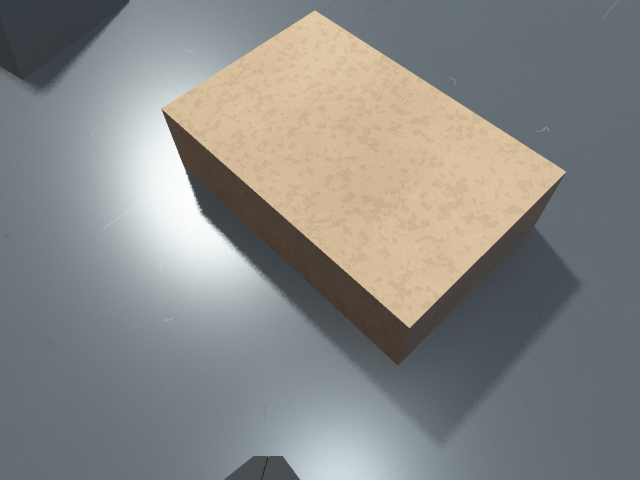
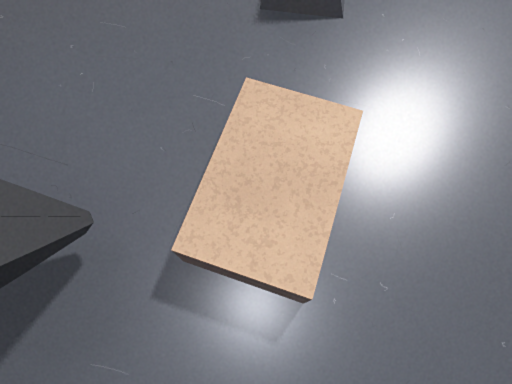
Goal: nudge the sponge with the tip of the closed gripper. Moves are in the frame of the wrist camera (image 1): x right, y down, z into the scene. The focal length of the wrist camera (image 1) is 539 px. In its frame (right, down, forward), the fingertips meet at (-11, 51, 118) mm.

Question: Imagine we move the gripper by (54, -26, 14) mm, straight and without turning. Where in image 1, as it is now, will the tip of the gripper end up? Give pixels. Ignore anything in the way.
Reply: (495, 341)

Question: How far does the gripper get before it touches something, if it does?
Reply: All the way

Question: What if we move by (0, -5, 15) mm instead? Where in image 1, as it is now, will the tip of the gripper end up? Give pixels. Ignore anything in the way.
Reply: (275, 426)
